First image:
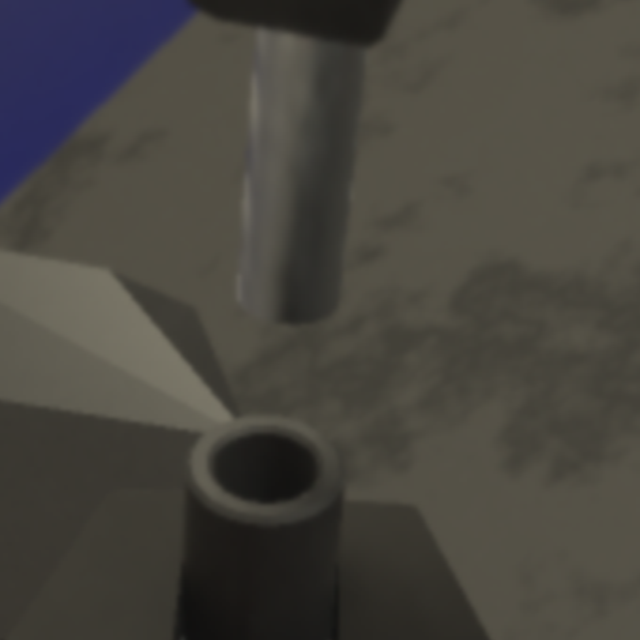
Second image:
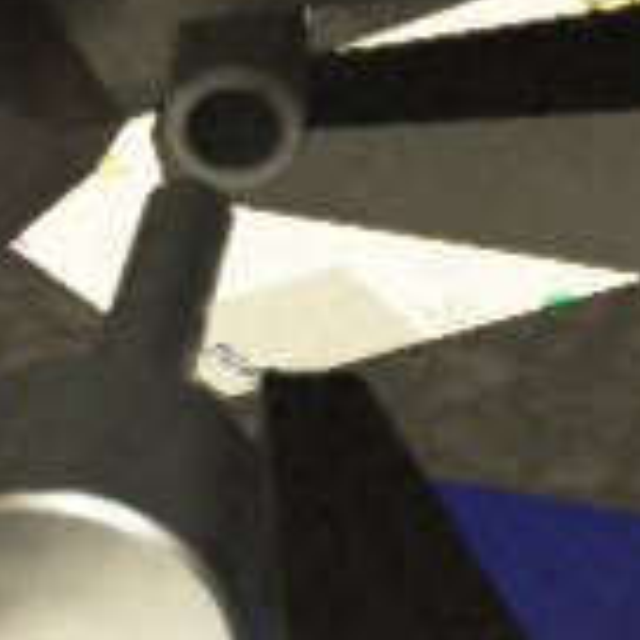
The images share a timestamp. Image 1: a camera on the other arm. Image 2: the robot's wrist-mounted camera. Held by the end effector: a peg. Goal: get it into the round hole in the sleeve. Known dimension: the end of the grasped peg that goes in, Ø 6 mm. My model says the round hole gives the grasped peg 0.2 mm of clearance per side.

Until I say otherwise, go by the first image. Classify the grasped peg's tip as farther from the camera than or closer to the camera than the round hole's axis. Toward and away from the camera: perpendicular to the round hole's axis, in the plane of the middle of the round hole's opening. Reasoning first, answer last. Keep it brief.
The first image: tip at (288, 297), round hole at (265, 463)
The second image: tip at (188, 216), round hole at (233, 132)
Let g be the gap along the axis, d the offset away from the first image's camera, and s the offset to the right in the first image
s ≈ 0.8 mm
In the first image it looks 9.7 mm out along the axis: 0.75 g + 0.67 d = 9.7
In the second image it looks -2.4 mm across the axis (right is positive): -0.96 d - 0.27 s = -2.4
Solving: g = 10.9 mm, d = 2.3 mm
=> Farther
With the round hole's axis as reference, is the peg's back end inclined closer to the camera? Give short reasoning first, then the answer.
Tip at (288, 297)
10 mm back along its center line: (302, 143)
If it were straight, that would be at (296, 151)
The difference has a component of 9.2 px farther from the camera
At about 9.61 px/mm, that's 9.2 / 9.61 = 1.0 mm
Its back end leans asin(1.0 / 10) = 6° that way, so its tip points closer to the camera
=> No
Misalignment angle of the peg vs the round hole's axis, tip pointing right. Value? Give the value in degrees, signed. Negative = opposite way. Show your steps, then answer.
Tip at (288, 297)
10 mm back along its center line: (302, 143)
If it were straight, that would be at (296, 151)
The difference has a component of 5.5 px right
At about 18.09 px/mm, that's 5.5 / 18.09 = 0.3 mm
Its back end leans asin(0.3 / 10) = 2° that way, so its tip points left
=> -2
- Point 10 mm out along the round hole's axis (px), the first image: (272, 334)
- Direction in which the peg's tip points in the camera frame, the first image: [-0.09, 0.85, 0.52]
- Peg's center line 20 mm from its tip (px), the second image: (131, 407)
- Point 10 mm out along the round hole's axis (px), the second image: (226, 213)
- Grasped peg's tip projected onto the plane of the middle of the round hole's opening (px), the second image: (198, 126)
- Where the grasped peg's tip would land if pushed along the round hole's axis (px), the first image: (280, 439)
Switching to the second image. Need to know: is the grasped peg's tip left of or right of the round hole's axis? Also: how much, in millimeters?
2.4 mm left
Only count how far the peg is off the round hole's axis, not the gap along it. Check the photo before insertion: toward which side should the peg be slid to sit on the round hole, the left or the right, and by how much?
The right, 2.4 mm
